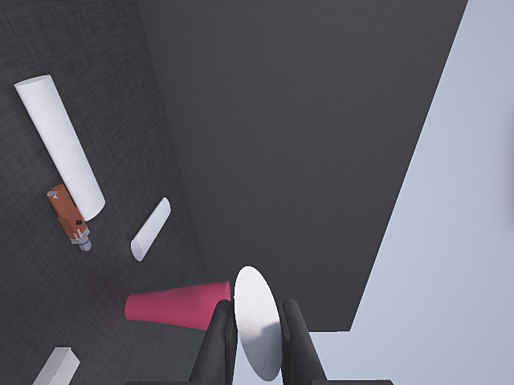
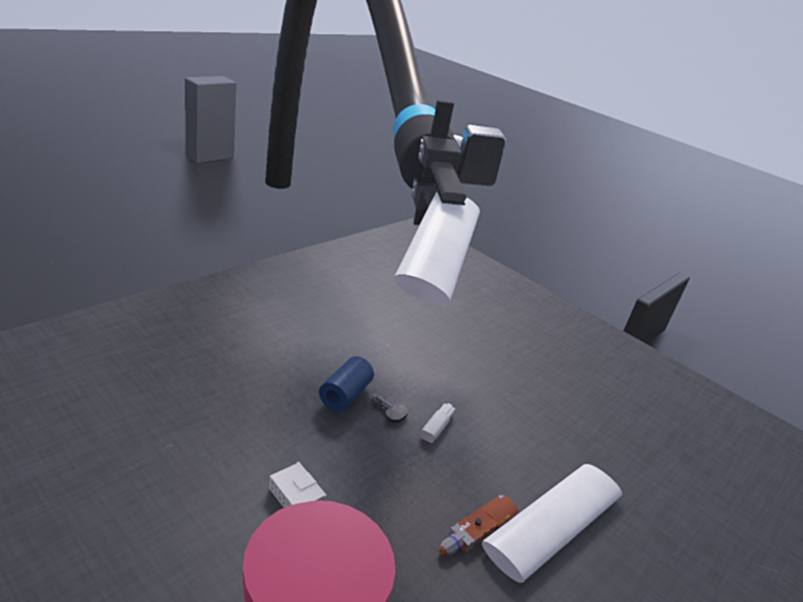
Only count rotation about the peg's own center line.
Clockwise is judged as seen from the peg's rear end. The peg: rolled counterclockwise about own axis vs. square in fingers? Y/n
yes

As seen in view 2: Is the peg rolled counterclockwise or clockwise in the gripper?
clockwise

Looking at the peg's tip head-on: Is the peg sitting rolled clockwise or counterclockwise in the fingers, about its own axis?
clockwise

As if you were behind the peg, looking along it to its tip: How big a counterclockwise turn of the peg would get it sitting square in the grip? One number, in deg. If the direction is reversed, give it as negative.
-12

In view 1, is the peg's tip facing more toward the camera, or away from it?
away
